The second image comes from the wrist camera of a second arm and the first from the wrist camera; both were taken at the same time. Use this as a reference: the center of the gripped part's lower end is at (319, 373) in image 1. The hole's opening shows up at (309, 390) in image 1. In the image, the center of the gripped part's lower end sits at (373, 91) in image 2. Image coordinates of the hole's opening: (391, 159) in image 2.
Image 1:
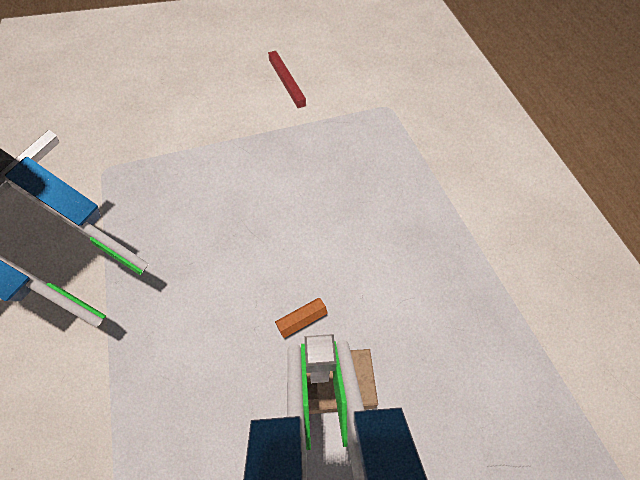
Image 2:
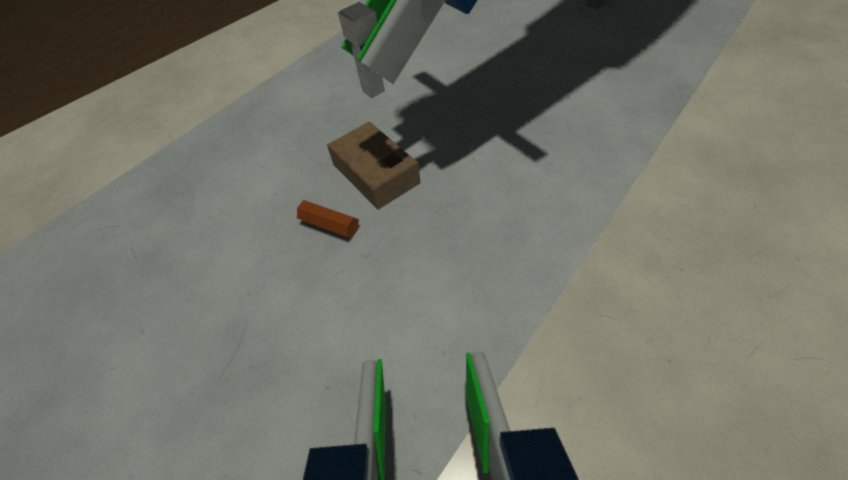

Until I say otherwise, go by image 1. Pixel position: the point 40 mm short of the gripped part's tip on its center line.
(320, 349)

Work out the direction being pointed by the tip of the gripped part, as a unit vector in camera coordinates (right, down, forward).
[-0.01, 0.53, 0.85]

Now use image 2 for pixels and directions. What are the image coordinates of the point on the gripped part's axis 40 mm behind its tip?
(356, 12)

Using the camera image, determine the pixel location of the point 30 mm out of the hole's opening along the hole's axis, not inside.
(384, 118)

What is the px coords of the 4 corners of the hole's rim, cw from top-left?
(380, 159), (393, 151), (403, 160), (390, 168)

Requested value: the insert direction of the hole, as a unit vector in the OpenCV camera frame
[0.07, 0.58, 0.81]

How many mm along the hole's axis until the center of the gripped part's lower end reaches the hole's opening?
44.2 mm

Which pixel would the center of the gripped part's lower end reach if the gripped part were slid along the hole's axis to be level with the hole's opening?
(385, 155)

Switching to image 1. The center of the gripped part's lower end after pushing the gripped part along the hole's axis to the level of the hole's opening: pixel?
(318, 388)

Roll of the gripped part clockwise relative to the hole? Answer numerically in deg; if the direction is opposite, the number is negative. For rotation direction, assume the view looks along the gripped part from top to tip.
0

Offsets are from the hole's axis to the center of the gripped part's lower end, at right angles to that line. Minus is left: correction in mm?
-5.4 mm

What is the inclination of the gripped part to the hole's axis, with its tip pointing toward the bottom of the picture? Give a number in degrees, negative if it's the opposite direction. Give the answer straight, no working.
1

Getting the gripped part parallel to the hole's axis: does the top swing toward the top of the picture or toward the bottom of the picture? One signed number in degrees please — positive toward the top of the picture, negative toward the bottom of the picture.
-1

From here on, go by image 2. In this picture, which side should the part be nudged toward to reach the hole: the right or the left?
It should be nudged toward the right.
